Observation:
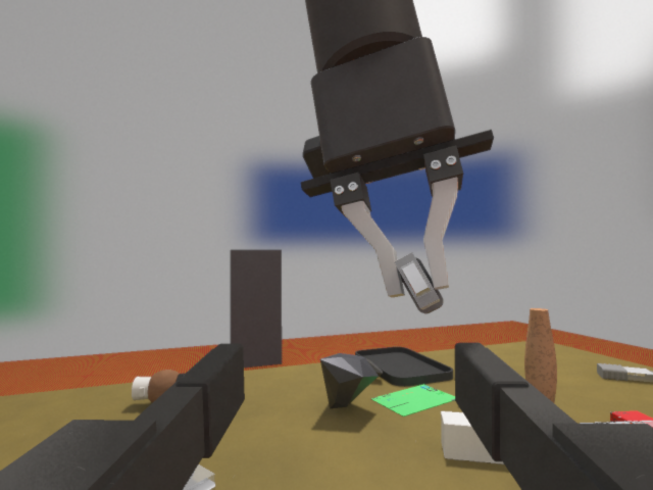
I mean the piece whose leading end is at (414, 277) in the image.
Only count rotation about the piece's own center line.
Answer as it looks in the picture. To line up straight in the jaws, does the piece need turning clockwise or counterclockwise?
Clockwise
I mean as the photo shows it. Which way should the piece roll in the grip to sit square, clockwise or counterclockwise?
Clockwise
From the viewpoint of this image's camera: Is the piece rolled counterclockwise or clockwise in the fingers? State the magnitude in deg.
Counterclockwise, 18°
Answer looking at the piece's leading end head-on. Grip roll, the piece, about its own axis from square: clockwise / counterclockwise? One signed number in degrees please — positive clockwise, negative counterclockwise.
-18
